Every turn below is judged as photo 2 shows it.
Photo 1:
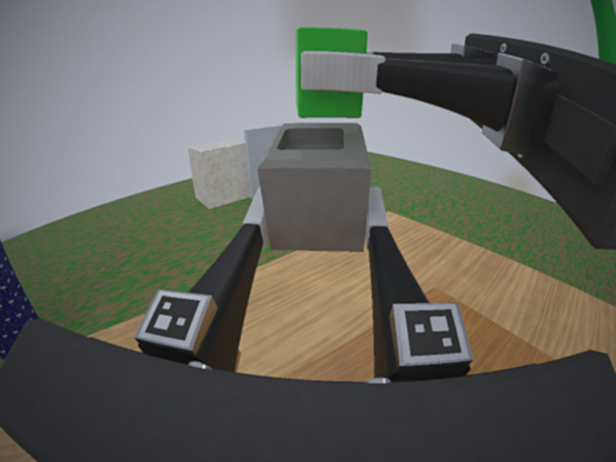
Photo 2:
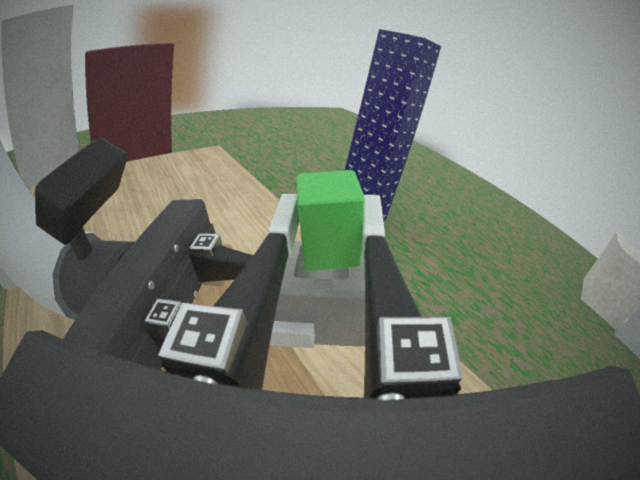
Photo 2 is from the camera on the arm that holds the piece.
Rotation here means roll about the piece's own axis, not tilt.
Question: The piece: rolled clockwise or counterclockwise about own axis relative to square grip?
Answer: counterclockwise
